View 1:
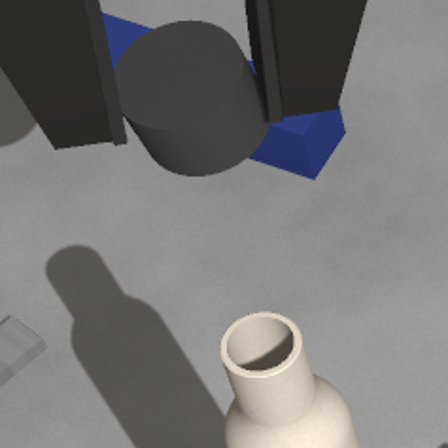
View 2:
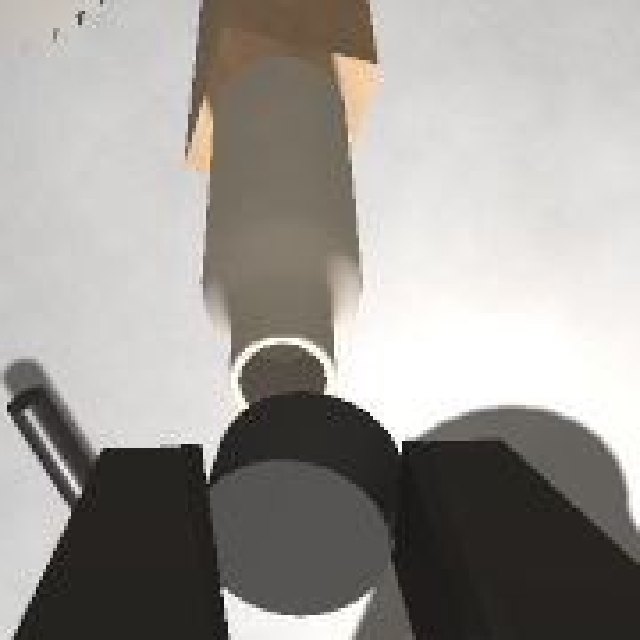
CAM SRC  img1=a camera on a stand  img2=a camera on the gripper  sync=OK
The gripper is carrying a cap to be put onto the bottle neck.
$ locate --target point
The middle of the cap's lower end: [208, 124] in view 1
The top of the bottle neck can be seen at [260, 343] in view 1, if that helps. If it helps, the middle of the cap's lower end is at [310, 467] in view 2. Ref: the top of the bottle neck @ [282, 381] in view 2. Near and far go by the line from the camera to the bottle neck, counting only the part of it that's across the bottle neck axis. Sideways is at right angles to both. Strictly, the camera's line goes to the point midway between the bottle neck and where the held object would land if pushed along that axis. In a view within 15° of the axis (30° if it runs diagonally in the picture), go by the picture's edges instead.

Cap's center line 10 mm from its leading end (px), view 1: [181, 81]
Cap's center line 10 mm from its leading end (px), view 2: [294, 529]
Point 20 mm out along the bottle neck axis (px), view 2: [282, 475]
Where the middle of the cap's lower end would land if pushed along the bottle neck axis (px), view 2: [305, 290]
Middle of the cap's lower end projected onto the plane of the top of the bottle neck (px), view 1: [257, 280]
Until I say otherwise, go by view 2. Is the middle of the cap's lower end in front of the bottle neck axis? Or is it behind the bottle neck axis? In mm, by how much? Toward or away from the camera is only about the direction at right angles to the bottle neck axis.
11.8 mm in front
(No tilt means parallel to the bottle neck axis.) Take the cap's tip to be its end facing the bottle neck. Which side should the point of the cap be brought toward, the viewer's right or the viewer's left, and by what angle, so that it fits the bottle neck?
The viewer's left, 9°
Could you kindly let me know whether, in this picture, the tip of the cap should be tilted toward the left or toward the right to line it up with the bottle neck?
The tip should be tilted toward the left.
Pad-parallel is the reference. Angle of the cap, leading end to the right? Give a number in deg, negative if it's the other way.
15
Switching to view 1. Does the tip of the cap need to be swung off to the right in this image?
No.
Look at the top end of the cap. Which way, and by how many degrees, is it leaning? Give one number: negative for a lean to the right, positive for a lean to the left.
+9°
